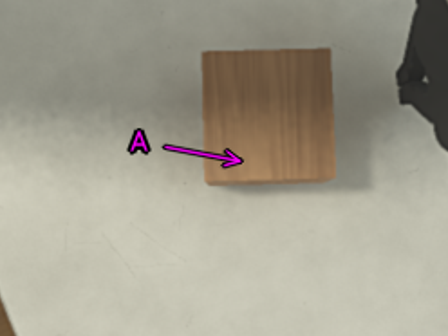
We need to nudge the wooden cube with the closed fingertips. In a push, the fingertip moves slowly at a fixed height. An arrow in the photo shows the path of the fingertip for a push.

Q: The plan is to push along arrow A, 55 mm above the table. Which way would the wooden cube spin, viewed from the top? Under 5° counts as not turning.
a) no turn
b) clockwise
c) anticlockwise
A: c

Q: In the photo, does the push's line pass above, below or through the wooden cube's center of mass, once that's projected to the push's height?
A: Below it

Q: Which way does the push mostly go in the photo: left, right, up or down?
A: right

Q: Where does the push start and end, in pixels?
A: From [165, 146] to [239, 161]
